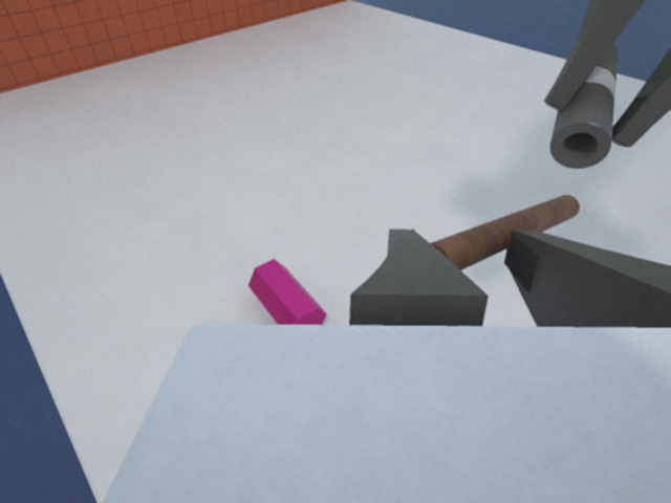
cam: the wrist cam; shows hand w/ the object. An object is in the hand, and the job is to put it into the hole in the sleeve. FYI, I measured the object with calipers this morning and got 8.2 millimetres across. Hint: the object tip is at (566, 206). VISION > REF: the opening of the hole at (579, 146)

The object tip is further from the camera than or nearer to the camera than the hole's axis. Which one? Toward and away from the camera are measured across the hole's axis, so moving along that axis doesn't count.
further
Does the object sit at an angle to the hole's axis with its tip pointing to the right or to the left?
right
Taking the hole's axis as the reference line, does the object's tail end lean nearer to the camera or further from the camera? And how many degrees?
29 degrees nearer
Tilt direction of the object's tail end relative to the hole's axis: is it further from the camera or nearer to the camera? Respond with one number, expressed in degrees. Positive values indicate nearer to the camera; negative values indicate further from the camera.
+29
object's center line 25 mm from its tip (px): (536, 219)
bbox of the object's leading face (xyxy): [556, 196, 578, 217]
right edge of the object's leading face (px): (578, 208)
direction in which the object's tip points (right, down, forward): [0.71, -0.22, 0.67]
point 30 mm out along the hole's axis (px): (570, 206)
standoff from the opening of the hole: 11 mm
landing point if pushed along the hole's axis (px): (570, 186)
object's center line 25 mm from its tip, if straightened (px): (558, 260)
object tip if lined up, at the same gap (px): (576, 166)
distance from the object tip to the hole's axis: 16 mm
